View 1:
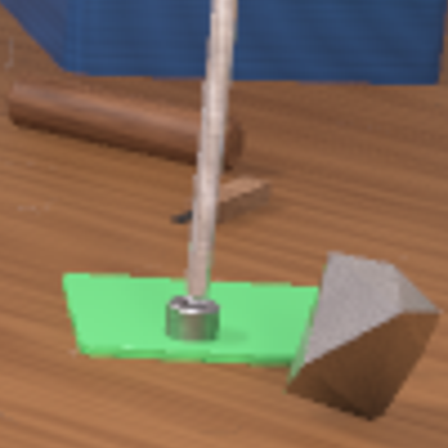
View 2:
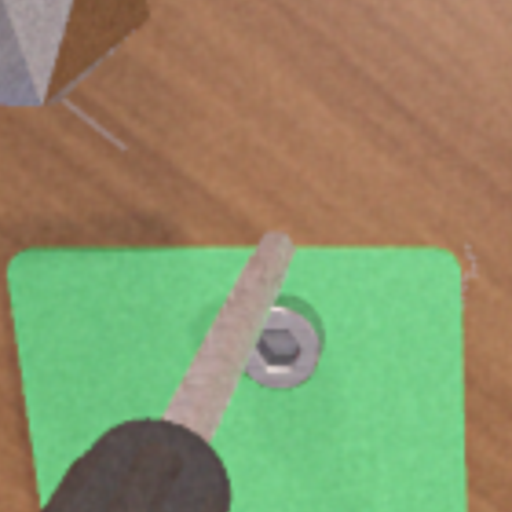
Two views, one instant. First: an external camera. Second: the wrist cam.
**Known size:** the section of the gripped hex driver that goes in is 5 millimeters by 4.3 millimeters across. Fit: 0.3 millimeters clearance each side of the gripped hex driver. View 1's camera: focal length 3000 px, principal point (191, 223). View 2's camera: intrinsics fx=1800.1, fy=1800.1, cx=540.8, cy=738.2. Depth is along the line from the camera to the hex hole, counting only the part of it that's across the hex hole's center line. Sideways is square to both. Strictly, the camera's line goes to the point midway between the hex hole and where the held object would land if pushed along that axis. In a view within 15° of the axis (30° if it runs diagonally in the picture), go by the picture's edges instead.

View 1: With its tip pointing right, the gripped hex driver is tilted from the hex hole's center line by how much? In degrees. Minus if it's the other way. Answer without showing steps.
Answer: 0

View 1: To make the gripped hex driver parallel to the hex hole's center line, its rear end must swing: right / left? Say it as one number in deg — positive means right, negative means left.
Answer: 0

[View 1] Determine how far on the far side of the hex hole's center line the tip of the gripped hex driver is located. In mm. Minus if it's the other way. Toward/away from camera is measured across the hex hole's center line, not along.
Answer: -15
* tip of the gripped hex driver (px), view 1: (196, 294)
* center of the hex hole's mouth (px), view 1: (194, 303)
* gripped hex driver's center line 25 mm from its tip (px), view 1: (208, 177)
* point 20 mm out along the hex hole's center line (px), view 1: (203, 211)
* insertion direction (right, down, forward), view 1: [-0.09, 0.96, 0.27]
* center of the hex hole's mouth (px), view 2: (277, 350)
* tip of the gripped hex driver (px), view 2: (276, 249)
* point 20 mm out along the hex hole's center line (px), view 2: (256, 399)
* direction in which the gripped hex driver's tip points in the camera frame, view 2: [0.00, -0.49, 0.87]
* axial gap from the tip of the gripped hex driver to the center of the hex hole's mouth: 6 mm
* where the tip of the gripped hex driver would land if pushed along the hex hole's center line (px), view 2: (283, 236)
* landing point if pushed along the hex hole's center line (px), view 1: (193, 324)
